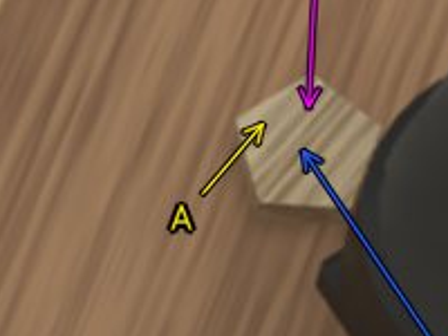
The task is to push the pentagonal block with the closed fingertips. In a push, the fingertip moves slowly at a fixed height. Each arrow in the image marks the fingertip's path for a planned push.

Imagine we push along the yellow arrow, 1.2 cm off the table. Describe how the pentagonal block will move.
It slides, and turns clockwise by about 35° (seen from above).
